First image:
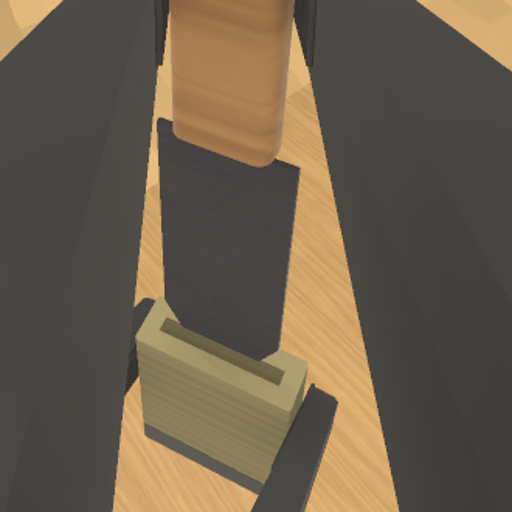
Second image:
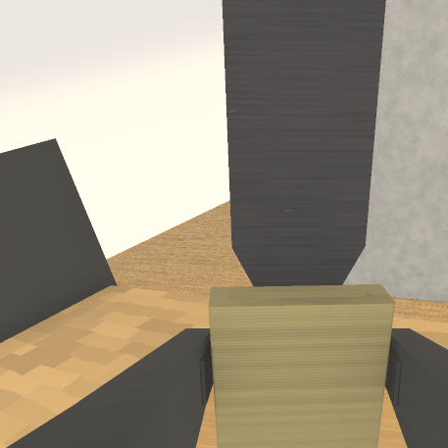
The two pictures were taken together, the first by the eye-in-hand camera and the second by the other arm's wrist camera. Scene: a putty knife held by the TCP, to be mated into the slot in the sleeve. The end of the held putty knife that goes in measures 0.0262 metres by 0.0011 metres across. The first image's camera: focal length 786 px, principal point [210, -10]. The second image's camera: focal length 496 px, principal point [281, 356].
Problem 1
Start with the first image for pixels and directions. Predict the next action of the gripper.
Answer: It's lined up and straight, so slide it straight in.
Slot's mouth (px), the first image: [220, 350]
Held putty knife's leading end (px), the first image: [220, 342]
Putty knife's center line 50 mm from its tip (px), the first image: [224, 194]
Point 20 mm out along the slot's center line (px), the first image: [222, 298]
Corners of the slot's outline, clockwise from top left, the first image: [166, 316], [285, 371], [279, 386], [159, 330]
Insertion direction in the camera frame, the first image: [-0.01, 0.80, 0.60]
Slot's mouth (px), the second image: [300, 294]
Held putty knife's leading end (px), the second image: [298, 285]
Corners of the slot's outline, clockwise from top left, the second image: [229, 293], [367, 290], [371, 296], [229, 299]
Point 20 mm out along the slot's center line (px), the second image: [302, 192]
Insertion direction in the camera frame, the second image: [-0.01, 0.89, 0.46]
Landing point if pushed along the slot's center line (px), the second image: [297, 293]
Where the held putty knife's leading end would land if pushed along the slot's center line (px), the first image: [220, 347]
